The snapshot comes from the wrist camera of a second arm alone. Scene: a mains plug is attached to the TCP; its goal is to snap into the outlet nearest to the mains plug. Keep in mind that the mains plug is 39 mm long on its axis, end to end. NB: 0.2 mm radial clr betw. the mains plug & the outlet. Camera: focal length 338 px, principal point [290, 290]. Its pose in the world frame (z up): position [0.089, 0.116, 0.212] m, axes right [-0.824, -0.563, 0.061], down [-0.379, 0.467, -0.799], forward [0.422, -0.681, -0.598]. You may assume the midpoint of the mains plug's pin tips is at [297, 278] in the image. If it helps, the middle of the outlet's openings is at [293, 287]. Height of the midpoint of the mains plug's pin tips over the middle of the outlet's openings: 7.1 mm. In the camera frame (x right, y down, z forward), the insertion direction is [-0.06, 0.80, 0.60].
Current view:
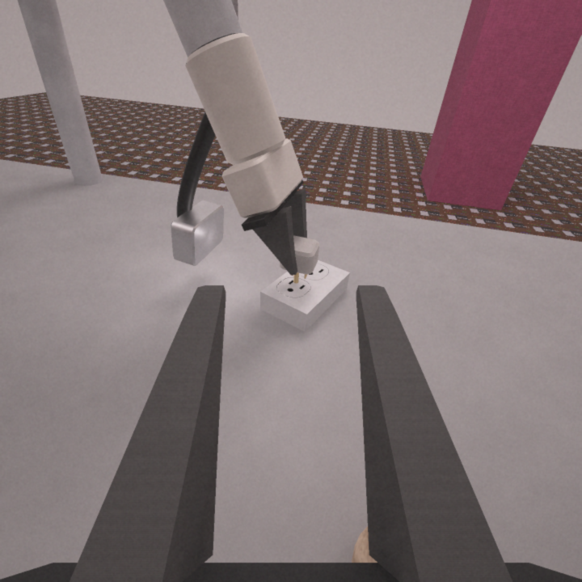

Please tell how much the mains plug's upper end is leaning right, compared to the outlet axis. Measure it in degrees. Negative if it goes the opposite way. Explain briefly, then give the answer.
Lower end at [297, 278]
30 mm back along its center line: [299, 252]
If it were straight, that would be at [300, 251]
The difference has a component of 0.8 px left
At about 1.11 px/mm, that's 0.8 / 1.11 = 0.7 mm
Its upper end leans asin(0.7 / 30) = 1° that way, so its lower end points right
So: -1
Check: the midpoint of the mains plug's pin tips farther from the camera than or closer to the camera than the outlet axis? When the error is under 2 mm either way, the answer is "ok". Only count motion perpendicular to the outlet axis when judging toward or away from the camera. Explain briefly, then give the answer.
Lower end at [297, 278], outlet at [293, 287]
Gap along the axis ≈ 7.1 mm
Pushed straight in, it lands at [297, 284]
Its miss has a component of 2.7 px farther from the camera
Scale that way ≈ 0.61 px/mm
Offset = 2.7 / 0.61 = 4.4 mm
So: Farther
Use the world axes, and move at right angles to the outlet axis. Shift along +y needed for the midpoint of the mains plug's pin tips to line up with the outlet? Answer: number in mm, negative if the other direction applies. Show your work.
Move right ≈ -3.2 mm, along [-0.86, -0.51, 0.00]
Move farther from the camera ≈ -4.4 mm, along [0.51, -0.86, 0.00]
y: -3.2 × -0.51 + -4.4 × -0.86 = 5.4 mm
So: 5.4
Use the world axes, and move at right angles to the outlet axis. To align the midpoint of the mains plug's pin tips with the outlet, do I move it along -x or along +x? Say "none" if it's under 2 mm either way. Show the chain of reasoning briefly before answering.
Move right ≈ -3.2 mm, along [-0.86, -0.51, 0.00]
Move farther from the camera ≈ -4.4 mm, along [0.51, -0.86, 0.00]
x: -3.2 × -0.86 + -4.4 × 0.51 = 0.5 mm
So: none
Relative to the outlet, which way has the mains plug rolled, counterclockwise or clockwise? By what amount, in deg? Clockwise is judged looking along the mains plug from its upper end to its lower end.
Counterclockwise, 17°
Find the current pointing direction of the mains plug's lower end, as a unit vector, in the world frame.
[0.01, -0.06, -1.00]
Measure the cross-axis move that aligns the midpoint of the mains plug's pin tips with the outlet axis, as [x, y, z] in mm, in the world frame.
[0.5, 5.4, 0.0]
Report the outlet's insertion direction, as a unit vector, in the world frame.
[0.00, 0.00, -1.00]
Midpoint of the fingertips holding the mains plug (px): [300, 263]
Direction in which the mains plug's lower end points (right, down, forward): [-0.03, 0.77, 0.64]
